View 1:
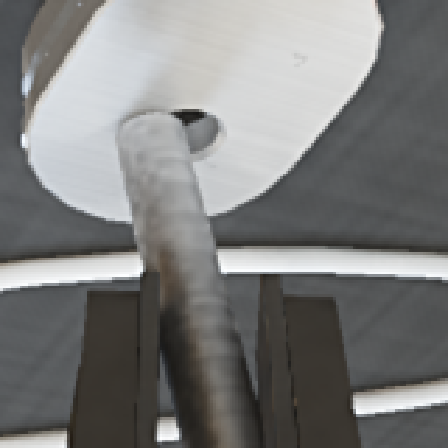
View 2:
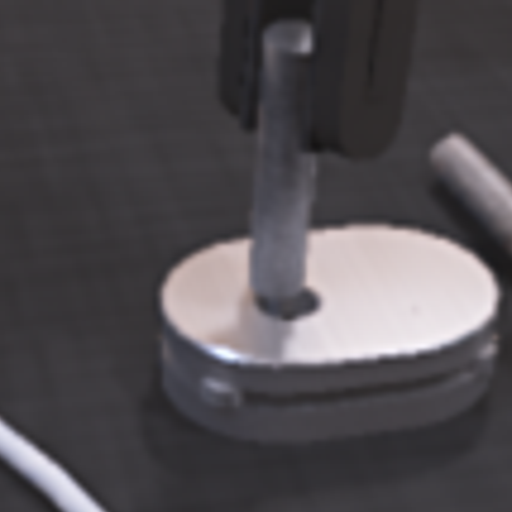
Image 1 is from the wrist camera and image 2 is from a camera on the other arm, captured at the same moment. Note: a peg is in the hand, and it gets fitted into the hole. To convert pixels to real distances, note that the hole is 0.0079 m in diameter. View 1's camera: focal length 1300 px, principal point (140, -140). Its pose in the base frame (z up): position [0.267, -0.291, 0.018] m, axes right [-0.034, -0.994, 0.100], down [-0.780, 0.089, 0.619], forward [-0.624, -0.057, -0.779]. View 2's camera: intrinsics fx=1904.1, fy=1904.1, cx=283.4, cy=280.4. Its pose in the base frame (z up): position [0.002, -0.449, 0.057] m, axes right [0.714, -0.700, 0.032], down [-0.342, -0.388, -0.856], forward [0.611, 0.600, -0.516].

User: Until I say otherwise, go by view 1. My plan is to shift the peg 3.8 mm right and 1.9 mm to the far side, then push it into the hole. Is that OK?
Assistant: Not yet. Tilt the peg's back end 5° left and 3° to the near side, pivoting on its tip. Then make that move, and slide it straight in.
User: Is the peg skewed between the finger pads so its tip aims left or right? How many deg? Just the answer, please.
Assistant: Left, 12°
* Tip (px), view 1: (149, 135)
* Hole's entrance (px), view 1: (184, 137)
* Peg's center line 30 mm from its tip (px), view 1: (213, 398)
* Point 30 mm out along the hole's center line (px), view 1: (226, 395)
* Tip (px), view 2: (276, 281)
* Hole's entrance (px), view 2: (288, 301)
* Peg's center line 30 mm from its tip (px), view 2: (291, 86)
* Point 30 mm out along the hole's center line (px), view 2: (296, 93)
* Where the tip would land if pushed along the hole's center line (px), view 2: (276, 285)
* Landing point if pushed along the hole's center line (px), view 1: (148, 131)
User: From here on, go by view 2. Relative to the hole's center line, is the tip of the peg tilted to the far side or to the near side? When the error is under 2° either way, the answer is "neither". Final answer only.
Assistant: Far side
